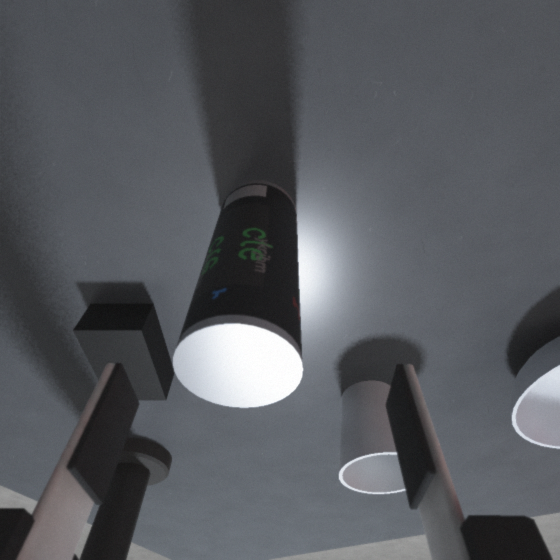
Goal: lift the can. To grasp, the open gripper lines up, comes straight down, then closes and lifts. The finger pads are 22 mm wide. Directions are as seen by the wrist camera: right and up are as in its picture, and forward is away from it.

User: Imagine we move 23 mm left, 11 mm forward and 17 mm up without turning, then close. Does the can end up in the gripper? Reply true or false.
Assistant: false
